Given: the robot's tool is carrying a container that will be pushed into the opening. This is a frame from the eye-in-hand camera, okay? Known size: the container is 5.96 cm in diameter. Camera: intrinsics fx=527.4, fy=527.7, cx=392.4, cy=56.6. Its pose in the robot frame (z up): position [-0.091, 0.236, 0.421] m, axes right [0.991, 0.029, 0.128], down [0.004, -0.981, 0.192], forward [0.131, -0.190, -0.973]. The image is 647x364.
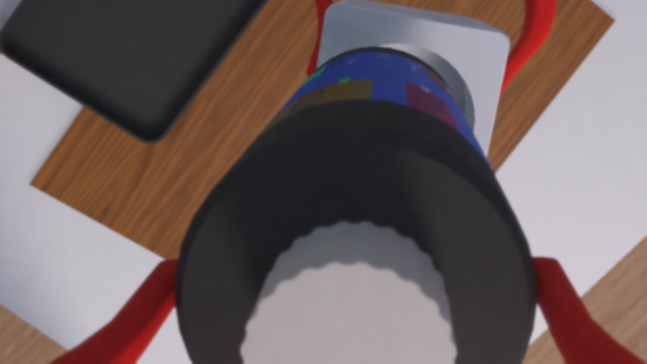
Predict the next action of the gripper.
Shift the container 8 mm right and 3 mm down in the image. Then slide it straight in.

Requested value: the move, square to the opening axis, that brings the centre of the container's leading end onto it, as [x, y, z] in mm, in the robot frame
[8.1, -2.4, 1.2]

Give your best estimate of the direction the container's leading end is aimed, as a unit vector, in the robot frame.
[0.13, -0.04, -0.99]

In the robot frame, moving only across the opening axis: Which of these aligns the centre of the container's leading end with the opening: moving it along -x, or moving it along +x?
+x

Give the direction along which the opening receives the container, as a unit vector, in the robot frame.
[0.13, -0.04, -0.99]

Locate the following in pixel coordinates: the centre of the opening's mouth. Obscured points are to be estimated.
(398, 119)

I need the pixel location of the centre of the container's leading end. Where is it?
(375, 129)

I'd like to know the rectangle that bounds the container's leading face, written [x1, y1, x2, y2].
[296, 51, 454, 204]

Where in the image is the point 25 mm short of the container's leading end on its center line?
(373, 153)

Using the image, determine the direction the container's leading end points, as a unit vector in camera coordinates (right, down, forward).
[0.00, -0.15, 0.99]

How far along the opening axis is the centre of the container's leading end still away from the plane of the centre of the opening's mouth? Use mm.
23 mm

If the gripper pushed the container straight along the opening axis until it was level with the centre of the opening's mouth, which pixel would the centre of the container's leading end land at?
(377, 113)

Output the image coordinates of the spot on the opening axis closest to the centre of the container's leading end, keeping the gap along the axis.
(398, 137)
